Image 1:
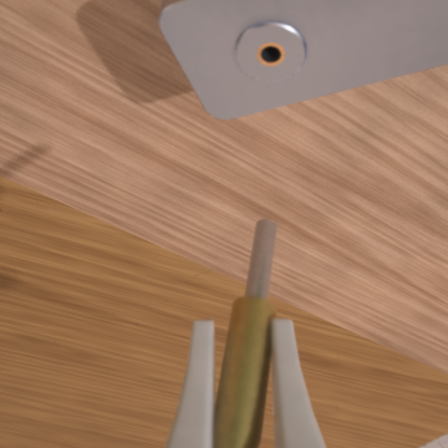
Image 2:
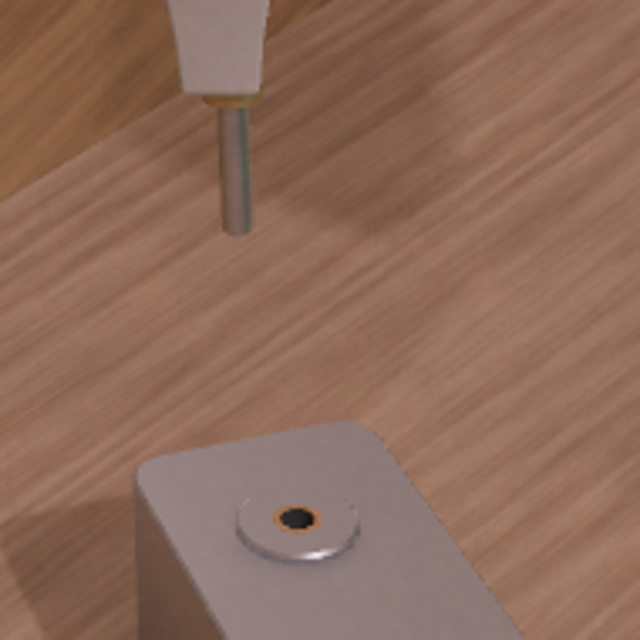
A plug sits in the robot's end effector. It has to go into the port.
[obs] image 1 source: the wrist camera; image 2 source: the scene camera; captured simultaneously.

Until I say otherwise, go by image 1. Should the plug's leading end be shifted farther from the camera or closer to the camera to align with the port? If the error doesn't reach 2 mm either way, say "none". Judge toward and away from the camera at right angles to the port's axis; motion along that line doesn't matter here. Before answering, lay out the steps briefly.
Image 1: tip at (266, 223), port at (270, 54)
Image 2: tip at (238, 232), port at (297, 519)
Let g be the gap along the axis, d the offset away from image 1's camera, and s the offset to the right in image 1
s ≈ 0.7 mm
In image 1 it looks 30.7 mm out along the axis: 0.6 g + 0.8 d = 30.7
In image 2 it looks 34.1 mm out along the axis: 0.82 g + 0.01 d - 0.57 s = 34.1
Solving: g = 42.0 mm, d = 6.9 mm
=> closer
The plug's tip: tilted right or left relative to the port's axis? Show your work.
Tip at (266, 223)
30 mm back along its center line: (244, 374)
If it were straight, that would be at (260, 373)
The difference has a component of 15.8 px left
At about 6.35 px/mm, that's 15.8 / 6.35 = 2.5 mm
Its tail end leans asin(2.5 / 30) = 5° that way, so its tip points right
=> right
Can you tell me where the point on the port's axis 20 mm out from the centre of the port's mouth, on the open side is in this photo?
(268, 116)
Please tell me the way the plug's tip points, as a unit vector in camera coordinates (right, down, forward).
[0.16, -0.78, 0.61]
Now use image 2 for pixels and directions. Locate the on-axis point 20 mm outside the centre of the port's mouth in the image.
(295, 383)
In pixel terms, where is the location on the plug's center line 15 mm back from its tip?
(233, 119)
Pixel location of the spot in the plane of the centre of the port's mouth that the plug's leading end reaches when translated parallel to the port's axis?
(243, 521)
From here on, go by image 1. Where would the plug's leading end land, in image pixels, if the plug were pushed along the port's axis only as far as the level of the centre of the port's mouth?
(272, 78)
